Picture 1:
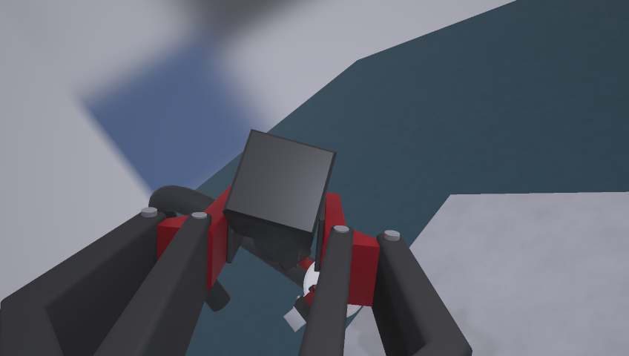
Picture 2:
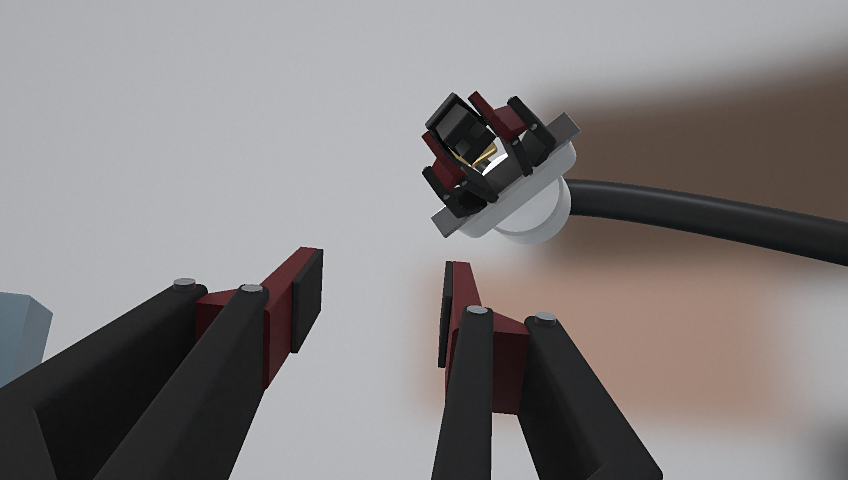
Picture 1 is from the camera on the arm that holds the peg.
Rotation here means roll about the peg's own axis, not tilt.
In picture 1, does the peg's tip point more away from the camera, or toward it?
Away
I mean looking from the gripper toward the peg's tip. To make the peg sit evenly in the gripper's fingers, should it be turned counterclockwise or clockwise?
Counterclockwise
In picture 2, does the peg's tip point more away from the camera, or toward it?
Toward
